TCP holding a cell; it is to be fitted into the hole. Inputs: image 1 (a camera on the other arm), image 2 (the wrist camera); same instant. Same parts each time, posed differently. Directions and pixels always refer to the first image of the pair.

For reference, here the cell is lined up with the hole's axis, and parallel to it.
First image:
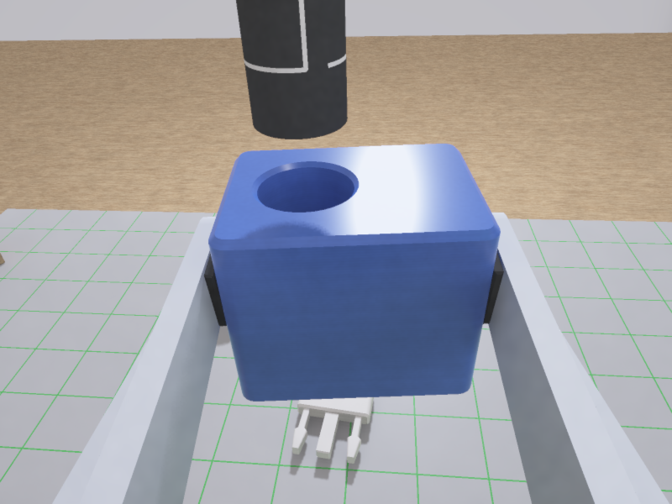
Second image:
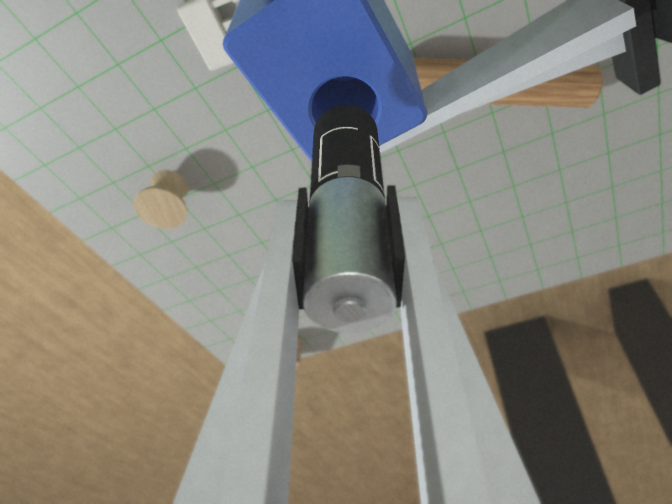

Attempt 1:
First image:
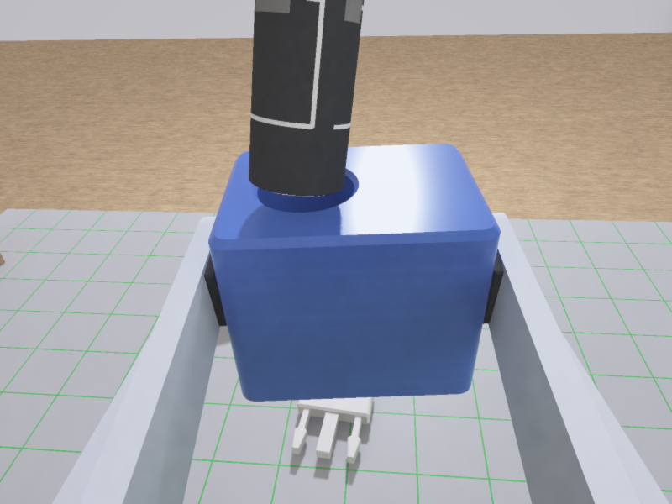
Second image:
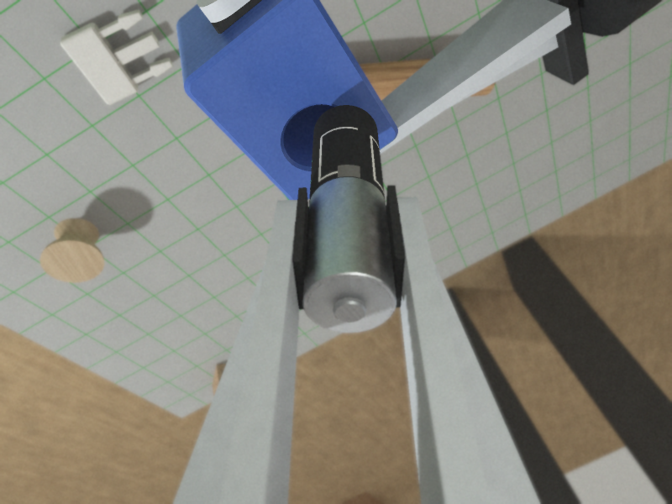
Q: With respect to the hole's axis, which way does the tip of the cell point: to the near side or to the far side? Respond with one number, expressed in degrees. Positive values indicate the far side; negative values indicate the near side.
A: -12.8
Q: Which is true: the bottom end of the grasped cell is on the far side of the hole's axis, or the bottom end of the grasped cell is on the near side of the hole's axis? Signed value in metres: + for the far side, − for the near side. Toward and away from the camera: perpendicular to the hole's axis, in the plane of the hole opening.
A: -0.0058

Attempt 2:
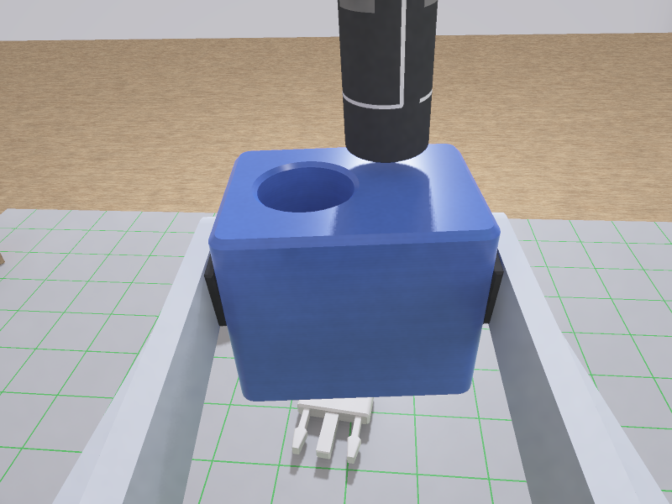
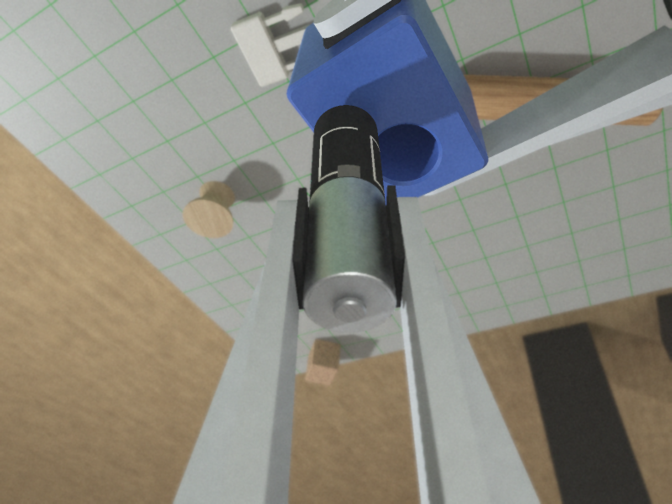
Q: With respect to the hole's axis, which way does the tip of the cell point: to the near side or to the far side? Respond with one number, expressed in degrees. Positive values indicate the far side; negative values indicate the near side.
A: 3.7
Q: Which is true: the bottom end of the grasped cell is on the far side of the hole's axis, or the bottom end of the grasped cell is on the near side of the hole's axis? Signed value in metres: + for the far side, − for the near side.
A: 0.0078

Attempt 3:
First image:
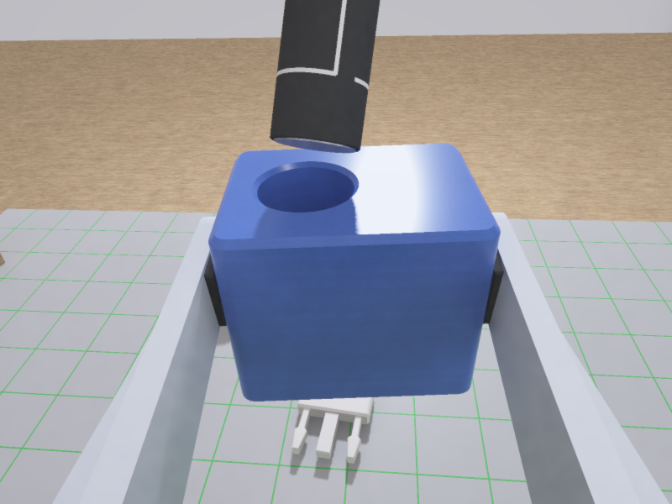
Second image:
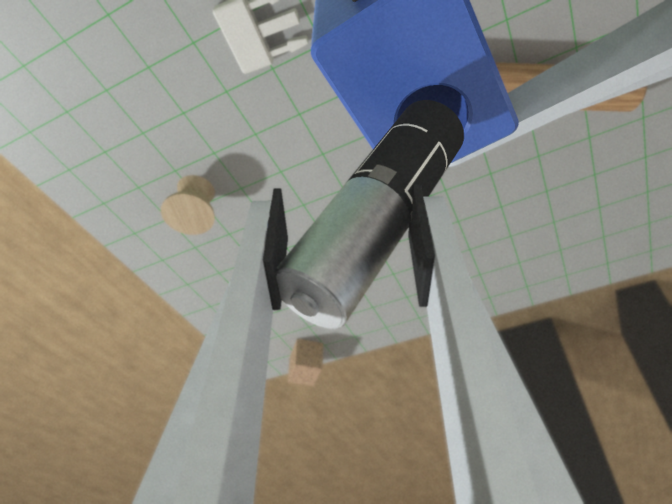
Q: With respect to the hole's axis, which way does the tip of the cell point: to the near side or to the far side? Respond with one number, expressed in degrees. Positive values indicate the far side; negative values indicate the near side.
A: -29.4
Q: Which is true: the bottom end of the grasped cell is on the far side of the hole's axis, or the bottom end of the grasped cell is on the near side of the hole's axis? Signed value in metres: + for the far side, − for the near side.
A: 0.0000

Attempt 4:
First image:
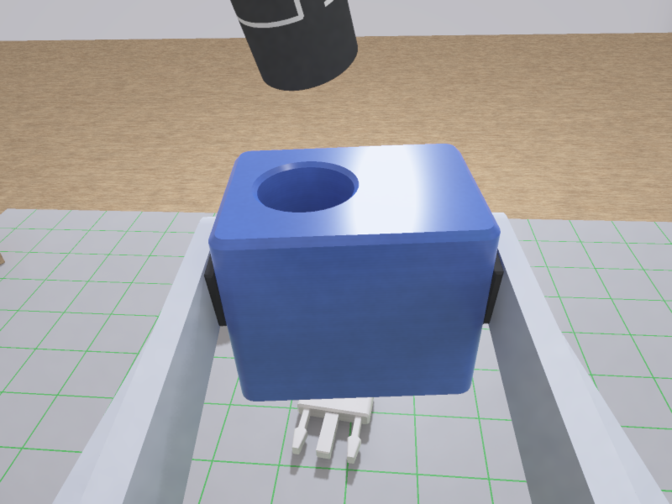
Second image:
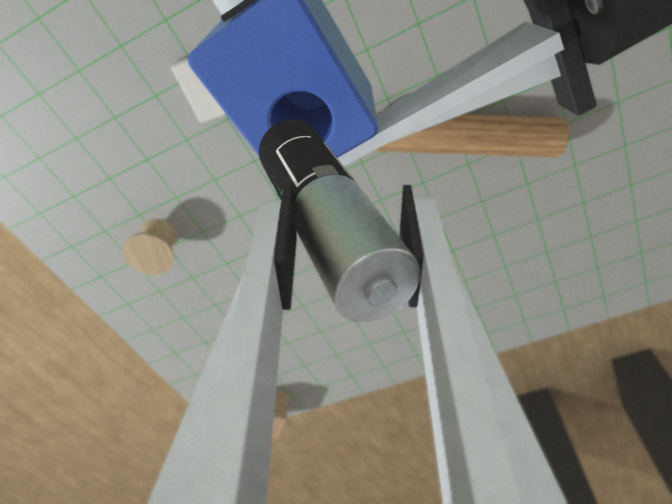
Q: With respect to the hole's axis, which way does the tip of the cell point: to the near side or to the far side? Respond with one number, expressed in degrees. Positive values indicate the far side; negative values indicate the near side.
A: 15.6
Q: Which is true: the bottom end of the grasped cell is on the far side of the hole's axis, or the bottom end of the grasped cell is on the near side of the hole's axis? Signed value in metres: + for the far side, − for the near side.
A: 0.0003

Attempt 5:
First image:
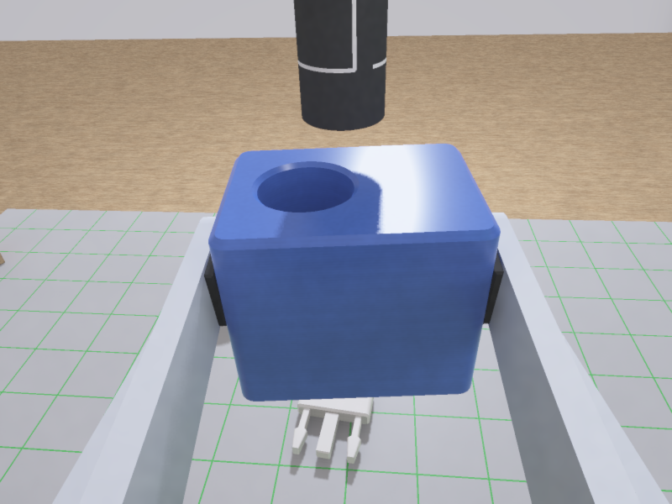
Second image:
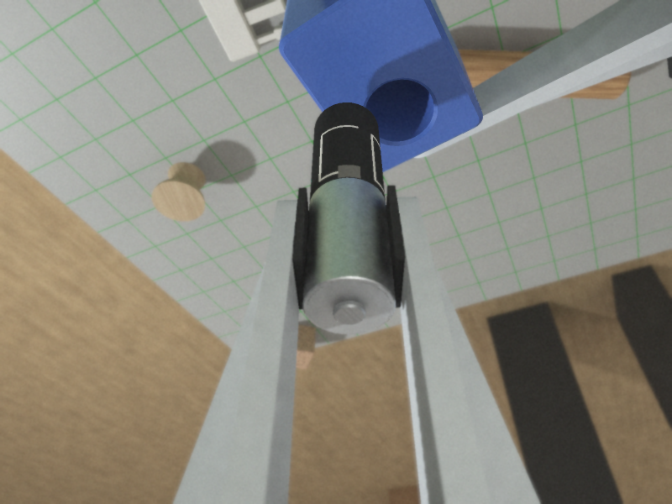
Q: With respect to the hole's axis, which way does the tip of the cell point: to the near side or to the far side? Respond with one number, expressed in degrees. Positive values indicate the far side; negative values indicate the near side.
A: -0.1
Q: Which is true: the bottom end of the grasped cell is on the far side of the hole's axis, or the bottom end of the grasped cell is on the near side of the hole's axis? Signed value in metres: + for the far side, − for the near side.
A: 0.0104
